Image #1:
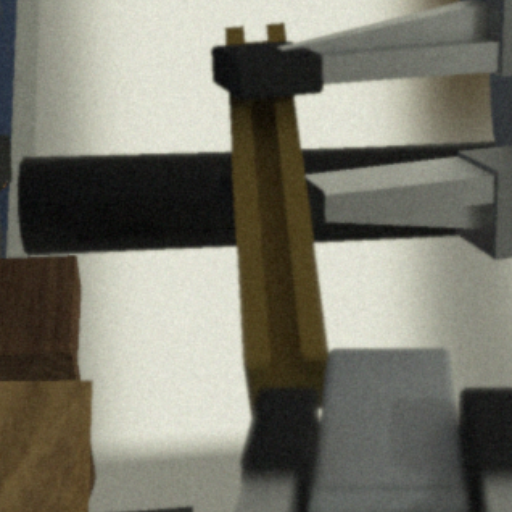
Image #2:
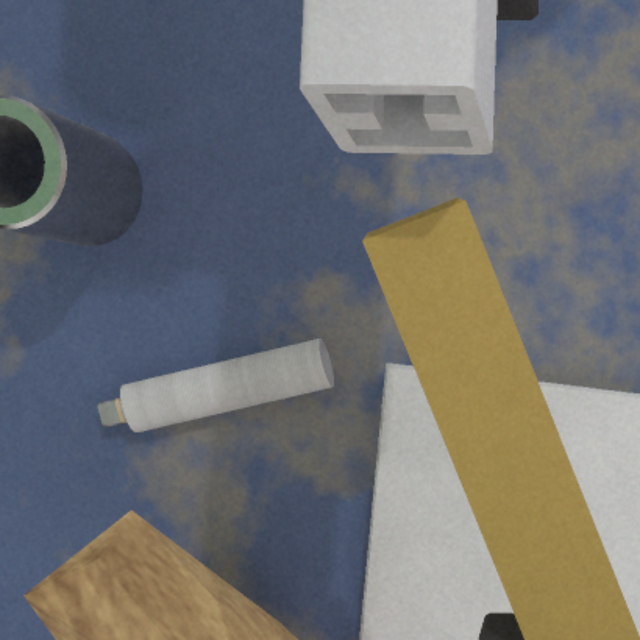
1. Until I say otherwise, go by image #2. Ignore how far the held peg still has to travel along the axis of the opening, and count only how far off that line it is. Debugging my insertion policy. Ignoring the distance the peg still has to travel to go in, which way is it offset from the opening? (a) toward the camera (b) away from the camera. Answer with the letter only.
b

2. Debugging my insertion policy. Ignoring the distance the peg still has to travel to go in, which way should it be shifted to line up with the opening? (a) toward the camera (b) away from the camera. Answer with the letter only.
a

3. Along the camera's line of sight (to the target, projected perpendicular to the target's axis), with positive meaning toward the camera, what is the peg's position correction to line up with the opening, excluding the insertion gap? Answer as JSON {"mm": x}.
{"mm": 13.0}

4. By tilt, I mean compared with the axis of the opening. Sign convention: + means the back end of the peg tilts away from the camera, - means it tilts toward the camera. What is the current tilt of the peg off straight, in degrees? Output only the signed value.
+3.8

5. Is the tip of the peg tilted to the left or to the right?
The tip is tilted to the left.

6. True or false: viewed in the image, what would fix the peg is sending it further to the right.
False

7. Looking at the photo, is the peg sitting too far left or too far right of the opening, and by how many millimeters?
Too far right, 1.9 mm

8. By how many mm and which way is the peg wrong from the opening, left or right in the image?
1.9 mm right
